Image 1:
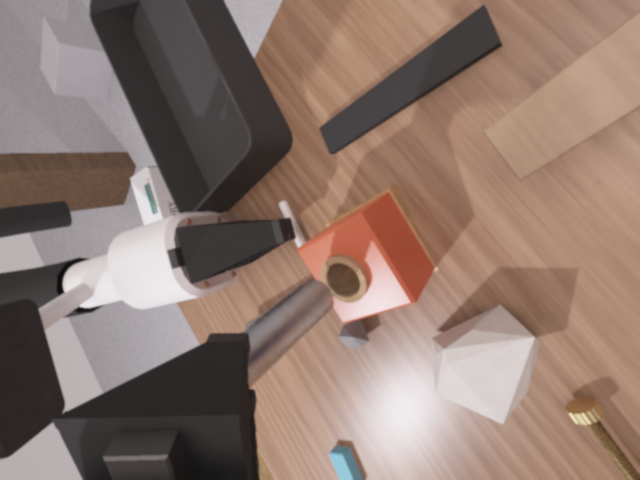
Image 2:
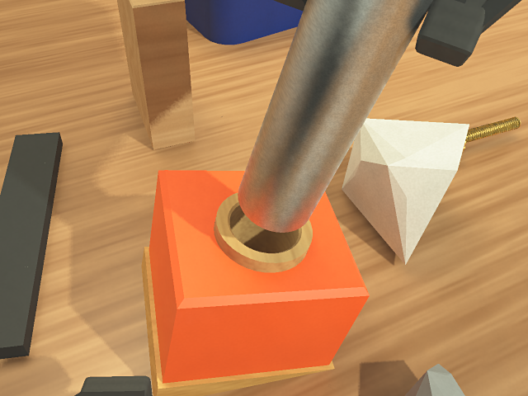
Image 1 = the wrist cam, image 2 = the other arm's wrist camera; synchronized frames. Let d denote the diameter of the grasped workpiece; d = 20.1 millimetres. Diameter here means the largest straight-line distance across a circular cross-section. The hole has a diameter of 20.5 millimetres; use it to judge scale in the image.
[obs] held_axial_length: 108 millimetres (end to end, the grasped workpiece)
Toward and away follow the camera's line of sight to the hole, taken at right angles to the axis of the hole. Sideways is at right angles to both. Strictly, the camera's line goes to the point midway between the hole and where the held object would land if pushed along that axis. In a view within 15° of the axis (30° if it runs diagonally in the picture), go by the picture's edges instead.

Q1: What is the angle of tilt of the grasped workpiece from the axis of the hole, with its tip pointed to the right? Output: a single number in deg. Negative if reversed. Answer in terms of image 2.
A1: -4
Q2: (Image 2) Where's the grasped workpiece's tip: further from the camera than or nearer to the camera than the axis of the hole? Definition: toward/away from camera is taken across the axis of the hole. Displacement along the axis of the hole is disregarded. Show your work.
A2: Image 2: tip at (273, 203), hole at (265, 224)
Image 1: tip at (320, 292), hole at (342, 280)
Let g be the gap along the axis, d the offset away from image 2's camera, and s the offset to the right in image 2
s ≈ 0.5 mm
In image 2 it looks 5.8 mm out along the axis: 0.71 g + 0.71 d = 5.8
In image 1 it looks 12.7 mm out along the axis: 0.67 g - 0.53 d + 0.52 s = 12.7
Solving: g = 14.0 mm, d = -5.8 mm
So: Nearer
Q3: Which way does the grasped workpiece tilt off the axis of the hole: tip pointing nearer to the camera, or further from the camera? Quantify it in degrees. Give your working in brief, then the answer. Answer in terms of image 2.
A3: If it were straight, the grasped workpiece would be seen about 47° from end-on
It's seen about 39° from end-on
Its rear end leans 47 - 39 = 8° nearer to the camera, so its tip points further from the camera
So: 8° further
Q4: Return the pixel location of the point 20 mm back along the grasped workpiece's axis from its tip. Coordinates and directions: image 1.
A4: (295, 315)
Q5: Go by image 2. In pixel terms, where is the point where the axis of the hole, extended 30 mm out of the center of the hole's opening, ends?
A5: (291, 143)
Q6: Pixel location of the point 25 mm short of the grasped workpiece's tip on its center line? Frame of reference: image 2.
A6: (302, 140)
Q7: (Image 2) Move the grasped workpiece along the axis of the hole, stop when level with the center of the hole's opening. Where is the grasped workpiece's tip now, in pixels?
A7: (262, 238)
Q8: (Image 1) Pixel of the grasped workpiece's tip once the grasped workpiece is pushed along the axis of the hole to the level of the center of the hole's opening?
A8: (333, 280)
